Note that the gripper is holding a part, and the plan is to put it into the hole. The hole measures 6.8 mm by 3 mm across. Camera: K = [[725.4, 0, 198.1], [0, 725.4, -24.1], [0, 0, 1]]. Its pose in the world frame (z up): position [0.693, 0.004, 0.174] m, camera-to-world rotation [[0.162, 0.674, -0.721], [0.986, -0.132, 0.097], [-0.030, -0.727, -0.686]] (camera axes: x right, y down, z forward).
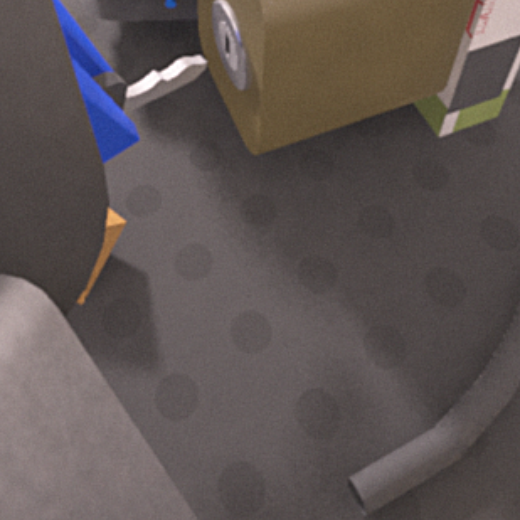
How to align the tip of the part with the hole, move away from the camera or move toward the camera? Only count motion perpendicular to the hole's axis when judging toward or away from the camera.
Away
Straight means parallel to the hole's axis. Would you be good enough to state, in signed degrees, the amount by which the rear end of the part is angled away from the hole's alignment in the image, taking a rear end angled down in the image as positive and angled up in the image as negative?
+7°
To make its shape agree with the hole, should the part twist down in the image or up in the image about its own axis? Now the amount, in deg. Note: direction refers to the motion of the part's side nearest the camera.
Unclear from this view: probably between 15 deg up and 14 deg down. A closer look or another angle would help.
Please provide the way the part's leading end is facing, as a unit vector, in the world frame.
[-0.53, 0.80, -0.28]
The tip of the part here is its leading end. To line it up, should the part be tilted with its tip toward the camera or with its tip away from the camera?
Tilt it 27° with its tip toward the camera.
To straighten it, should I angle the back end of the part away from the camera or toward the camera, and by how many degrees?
Away from the camera, 27 degrees
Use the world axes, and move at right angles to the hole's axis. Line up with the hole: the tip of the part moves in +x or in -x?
-x
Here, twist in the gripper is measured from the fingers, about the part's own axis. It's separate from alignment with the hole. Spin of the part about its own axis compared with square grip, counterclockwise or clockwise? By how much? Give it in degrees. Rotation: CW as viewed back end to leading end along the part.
Unclear from this view: probably between 18 deg clockwise and 11 deg counterclockwise. I'd look again from closer, or from another side.
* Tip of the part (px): (202, 61)
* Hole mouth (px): (227, 45)
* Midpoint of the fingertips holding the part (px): (99, 128)
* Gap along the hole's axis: 8 mm
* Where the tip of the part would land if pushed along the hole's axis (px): (232, 52)
